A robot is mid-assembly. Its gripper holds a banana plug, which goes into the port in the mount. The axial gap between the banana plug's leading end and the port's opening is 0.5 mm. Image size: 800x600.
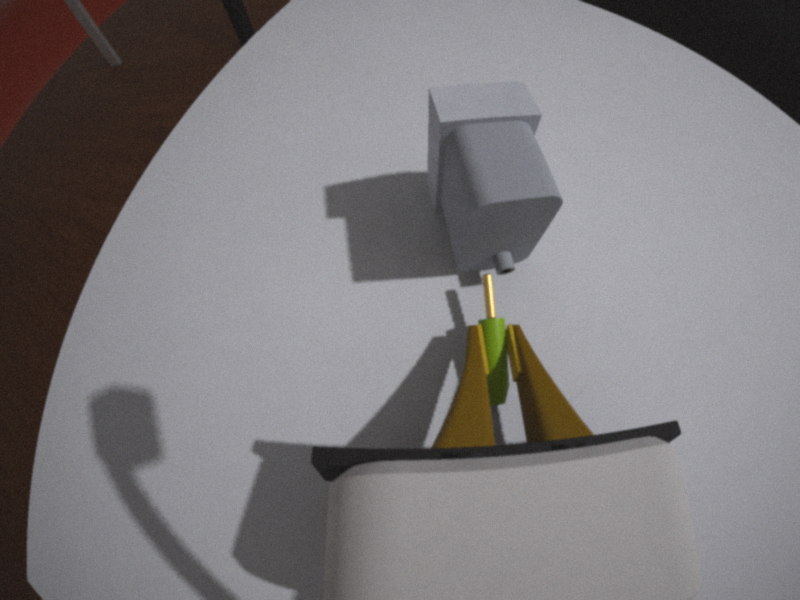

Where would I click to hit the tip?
[486, 274]
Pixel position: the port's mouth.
[505, 271]
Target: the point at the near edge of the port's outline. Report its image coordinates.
[505, 269]
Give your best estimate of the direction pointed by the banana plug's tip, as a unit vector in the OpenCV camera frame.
[-0.07, -0.99, 0.10]
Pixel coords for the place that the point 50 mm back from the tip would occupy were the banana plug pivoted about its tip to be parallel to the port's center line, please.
[515, 397]
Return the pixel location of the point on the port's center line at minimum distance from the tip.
[506, 272]
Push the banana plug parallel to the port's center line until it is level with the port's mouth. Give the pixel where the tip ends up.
[486, 273]
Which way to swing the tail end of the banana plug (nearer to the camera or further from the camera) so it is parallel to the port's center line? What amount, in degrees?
Nearer, 9 degrees
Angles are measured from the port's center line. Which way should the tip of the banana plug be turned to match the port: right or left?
Left
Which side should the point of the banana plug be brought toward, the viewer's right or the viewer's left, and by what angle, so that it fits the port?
The viewer's left, 9°
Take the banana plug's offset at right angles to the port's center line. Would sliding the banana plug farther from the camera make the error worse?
No
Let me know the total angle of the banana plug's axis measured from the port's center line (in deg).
13 degrees
